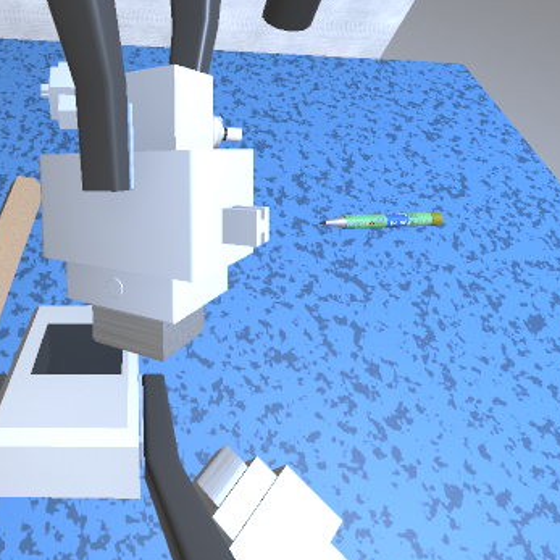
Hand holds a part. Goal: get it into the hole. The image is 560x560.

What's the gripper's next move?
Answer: Swing the part's tail end 11° to the near side, pivoting on its tip. Roll it 34° counterclockwise, as seen from its tail end. Shift the part 18.6 mm left and 1.2 mm to the far side. Then guide it straight in.

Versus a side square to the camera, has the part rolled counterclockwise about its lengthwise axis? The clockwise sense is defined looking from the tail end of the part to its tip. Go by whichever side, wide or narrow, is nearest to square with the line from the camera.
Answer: No

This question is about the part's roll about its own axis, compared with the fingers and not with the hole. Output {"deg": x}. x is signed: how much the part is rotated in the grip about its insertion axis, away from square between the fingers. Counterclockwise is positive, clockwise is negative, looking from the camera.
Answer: {"deg": -6}
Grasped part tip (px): [149, 337]
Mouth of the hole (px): [81, 346]
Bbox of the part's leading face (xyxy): [96, 317, 201, 362]
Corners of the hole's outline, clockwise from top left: [47, 323], [123, 323], [121, 374], [30, 374]
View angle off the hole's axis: 55°
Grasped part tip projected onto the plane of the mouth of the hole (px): [149, 346]
